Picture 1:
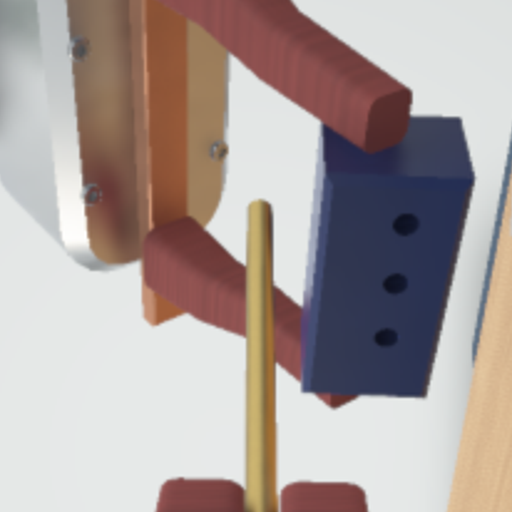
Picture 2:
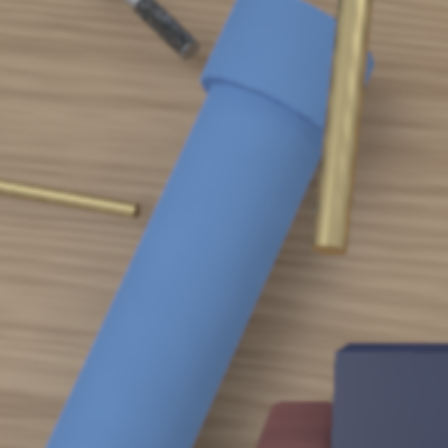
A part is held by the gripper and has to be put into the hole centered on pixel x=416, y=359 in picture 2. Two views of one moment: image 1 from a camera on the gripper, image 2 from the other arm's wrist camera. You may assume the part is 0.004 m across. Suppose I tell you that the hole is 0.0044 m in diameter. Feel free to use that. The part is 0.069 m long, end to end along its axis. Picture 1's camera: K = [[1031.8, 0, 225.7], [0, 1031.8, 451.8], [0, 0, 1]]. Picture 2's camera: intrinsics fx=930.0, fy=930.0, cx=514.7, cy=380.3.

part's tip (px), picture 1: [259, 210]
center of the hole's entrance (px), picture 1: [406, 224]
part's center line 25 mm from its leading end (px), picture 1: [260, 319]
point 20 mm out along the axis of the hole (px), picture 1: [416, 299]
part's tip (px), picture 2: [329, 250]
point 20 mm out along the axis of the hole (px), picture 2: [419, 219]
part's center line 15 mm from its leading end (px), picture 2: [342, 125]
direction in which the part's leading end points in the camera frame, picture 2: [-0.07, 0.98, -0.16]
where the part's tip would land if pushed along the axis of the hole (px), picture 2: [326, 323]
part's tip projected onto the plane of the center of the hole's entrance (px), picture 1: [260, 181]
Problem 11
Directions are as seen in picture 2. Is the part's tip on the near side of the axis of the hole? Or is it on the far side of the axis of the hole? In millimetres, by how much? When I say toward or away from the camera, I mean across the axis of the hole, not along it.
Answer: 22.9 mm to the near side
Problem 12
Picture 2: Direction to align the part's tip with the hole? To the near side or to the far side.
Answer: far side
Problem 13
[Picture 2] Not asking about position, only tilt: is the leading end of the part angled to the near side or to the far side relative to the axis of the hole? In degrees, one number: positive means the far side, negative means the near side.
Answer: -1
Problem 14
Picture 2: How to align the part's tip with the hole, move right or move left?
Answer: right
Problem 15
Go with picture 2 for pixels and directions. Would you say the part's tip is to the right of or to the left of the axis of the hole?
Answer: left
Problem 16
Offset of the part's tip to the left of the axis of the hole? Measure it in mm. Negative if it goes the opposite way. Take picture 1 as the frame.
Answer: +23.1
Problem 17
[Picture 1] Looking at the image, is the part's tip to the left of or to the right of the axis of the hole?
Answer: left
